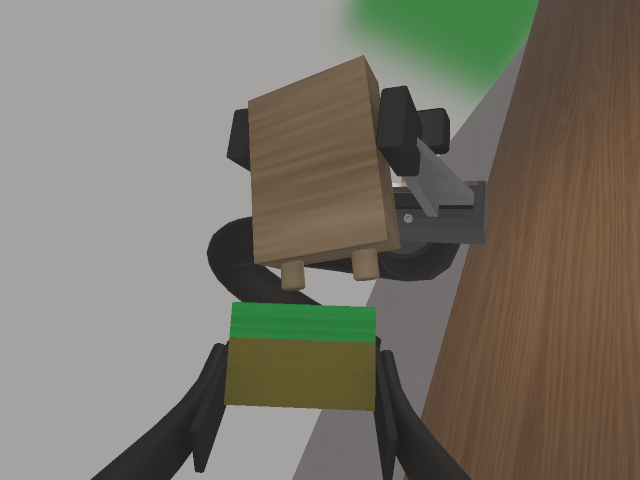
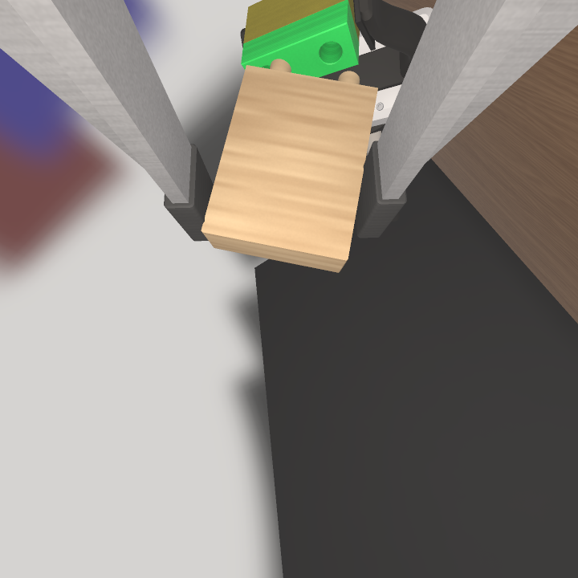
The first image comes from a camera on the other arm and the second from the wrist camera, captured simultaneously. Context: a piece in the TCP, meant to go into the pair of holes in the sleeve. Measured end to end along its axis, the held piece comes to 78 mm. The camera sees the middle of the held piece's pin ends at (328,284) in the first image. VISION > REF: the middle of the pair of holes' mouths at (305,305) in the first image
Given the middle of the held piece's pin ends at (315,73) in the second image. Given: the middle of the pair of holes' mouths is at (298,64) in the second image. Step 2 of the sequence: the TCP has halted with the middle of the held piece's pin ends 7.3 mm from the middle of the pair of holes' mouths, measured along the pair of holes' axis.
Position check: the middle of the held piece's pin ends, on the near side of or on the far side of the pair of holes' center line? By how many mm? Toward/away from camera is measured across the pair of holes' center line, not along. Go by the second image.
Near side, 3.6 mm
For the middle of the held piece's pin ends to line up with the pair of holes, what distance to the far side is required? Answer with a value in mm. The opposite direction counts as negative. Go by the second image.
3.6
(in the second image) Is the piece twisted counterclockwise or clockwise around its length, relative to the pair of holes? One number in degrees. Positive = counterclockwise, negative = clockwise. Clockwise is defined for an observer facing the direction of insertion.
-25
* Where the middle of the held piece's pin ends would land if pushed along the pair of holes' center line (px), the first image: (327,305)
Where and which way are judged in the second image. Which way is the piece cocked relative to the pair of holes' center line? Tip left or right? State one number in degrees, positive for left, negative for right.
-7
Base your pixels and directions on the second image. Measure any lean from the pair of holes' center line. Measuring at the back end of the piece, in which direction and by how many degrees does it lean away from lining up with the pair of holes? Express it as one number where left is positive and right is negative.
+7°
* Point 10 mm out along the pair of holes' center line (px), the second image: (296,85)
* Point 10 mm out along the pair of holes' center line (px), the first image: (306,276)
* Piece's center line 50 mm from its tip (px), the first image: (317,154)
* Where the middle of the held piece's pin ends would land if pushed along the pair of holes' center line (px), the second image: (316,58)
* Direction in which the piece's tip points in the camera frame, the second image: [0.20, -0.96, 0.19]
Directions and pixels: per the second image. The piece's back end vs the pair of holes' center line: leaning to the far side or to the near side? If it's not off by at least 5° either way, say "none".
none
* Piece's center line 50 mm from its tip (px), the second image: (290,184)
